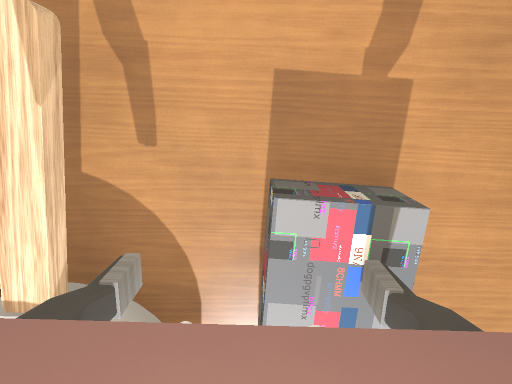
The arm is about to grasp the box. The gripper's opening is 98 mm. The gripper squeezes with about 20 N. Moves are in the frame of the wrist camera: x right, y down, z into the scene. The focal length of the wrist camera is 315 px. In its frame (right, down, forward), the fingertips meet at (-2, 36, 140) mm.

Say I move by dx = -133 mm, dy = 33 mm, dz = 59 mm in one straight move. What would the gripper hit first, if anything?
The box
